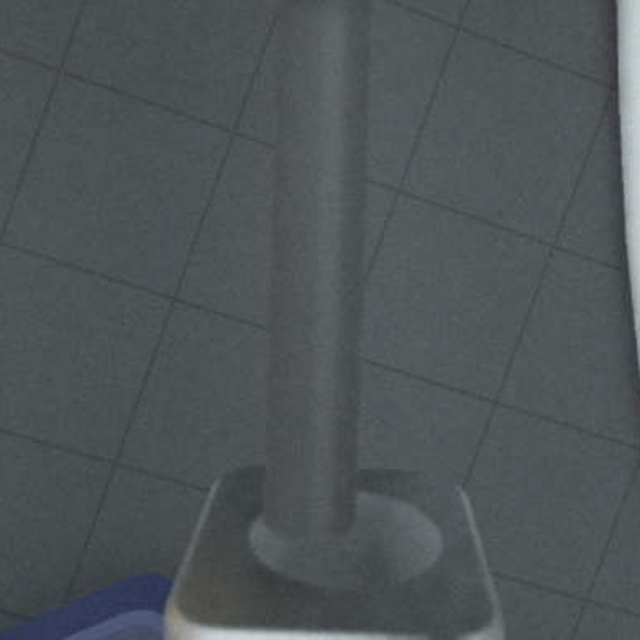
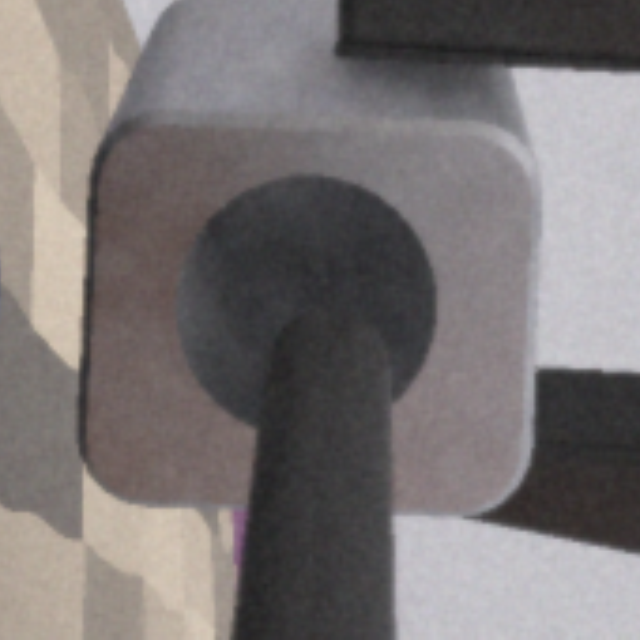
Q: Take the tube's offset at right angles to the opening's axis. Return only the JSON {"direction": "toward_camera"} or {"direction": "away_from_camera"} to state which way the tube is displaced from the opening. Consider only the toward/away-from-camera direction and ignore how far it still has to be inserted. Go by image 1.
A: {"direction": "toward_camera"}
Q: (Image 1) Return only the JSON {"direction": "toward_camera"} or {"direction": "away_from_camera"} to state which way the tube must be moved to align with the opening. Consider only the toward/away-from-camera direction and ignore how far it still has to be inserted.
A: {"direction": "away_from_camera"}
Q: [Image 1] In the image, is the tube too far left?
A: Yes
